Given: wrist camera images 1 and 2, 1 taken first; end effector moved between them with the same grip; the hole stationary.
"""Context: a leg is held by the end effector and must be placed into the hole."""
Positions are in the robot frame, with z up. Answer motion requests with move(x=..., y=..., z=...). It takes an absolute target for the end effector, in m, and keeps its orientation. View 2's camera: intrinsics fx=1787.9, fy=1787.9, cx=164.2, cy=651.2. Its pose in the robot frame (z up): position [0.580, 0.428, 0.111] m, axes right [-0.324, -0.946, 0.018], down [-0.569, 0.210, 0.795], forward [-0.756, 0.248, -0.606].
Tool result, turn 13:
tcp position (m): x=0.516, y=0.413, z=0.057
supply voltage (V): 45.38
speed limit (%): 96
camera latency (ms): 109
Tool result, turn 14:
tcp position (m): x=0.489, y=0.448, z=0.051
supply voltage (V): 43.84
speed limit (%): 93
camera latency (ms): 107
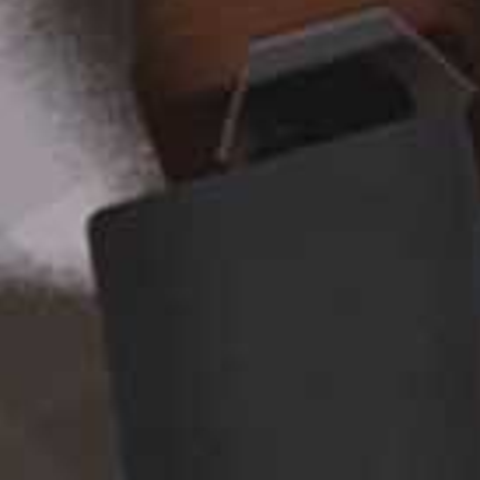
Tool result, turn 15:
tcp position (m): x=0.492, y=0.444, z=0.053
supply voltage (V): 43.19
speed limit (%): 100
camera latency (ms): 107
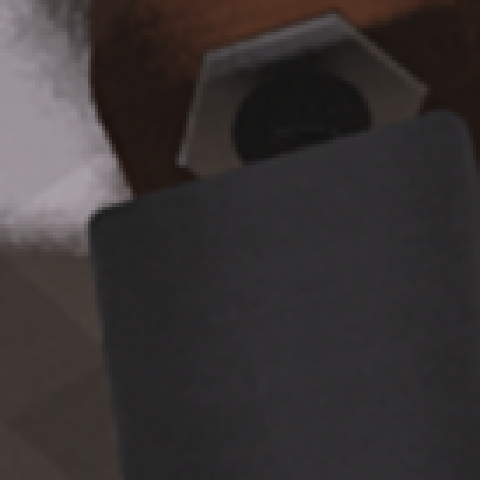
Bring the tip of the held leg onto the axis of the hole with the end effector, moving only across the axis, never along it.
move(x=0.491, y=0.444, z=0.053)
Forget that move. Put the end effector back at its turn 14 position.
move(x=0.489, y=0.448, z=0.051)
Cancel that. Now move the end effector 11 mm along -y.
move(x=0.492, y=0.433, z=0.053)
